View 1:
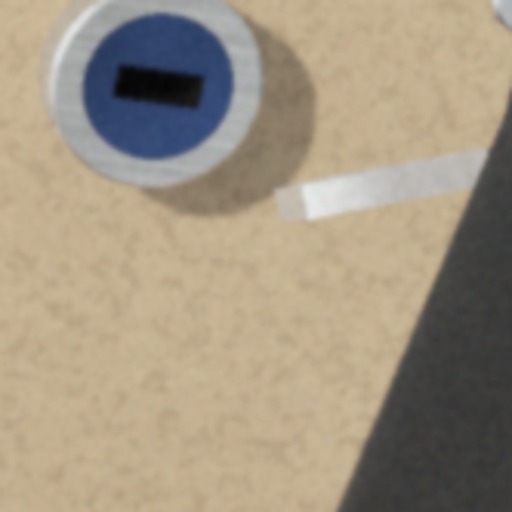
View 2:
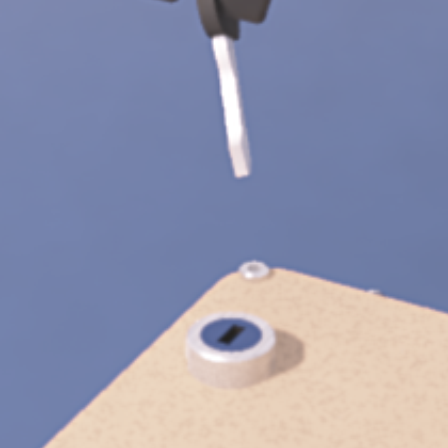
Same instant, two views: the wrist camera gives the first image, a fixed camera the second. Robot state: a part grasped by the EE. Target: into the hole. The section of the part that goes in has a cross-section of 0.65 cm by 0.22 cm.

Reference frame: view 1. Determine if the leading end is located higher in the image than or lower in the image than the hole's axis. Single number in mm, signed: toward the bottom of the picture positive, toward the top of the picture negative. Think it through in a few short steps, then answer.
Leading end at [287, 203], hole at [159, 86]
Gap along the axis ≈ 34.2 mm
Pushed straight in, it lands at [196, 102]
Its miss has a component of 19.3 px toward the bottom of the picture
Scale that way ≈ 11.75 px/mm
Offset = 19.3 / 11.75 = 1.6 mm
Answer: 1.6
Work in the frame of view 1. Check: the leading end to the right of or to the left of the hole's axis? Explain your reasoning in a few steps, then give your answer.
Leading end at [287, 203], hole at [159, 86]
Gap along the axis ≈ 34.2 mm
Pushed straight in, it lands at [196, 102]
Its miss has a component of 36.6 px right
Scale that way ≈ 12.22 px/mm
Offset = 36.6 / 12.22 = 3.0 mm
Answer: right
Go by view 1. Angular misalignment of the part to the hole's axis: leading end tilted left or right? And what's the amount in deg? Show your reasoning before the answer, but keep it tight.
Leading end at [287, 203]
10 mm back along its center line: [385, 185]
If it were straight, that would be at [321, 240]
The difference has a component of 71.4 px right
At about 14.84 px/mm, that's 71.4 / 14.84 = 4.8 mm
Its tail end leans asin(4.8 / 10) = 29° that way, so its leading end points left
Answer: 29 degrees left
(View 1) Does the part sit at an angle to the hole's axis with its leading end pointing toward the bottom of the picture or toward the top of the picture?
down
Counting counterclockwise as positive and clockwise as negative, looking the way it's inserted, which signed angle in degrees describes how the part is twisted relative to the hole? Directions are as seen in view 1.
16°
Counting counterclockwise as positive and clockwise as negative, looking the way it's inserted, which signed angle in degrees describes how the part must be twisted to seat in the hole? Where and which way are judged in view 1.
-16°
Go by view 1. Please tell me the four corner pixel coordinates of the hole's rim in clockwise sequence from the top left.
[118, 62], [205, 75], [198, 110], [111, 97]
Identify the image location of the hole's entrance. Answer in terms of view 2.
[231, 334]
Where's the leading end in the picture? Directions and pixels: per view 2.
[243, 175]
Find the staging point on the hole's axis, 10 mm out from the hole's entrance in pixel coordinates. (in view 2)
[230, 291]
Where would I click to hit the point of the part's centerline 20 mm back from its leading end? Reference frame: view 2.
[227, 71]
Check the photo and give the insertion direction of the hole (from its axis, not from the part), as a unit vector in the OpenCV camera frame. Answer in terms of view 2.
[0.04, 0.87, 0.48]
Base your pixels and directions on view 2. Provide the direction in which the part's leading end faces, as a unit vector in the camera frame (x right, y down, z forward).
[0.14, 0.99, -0.08]
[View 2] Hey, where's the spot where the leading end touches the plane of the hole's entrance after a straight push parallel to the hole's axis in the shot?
[243, 327]
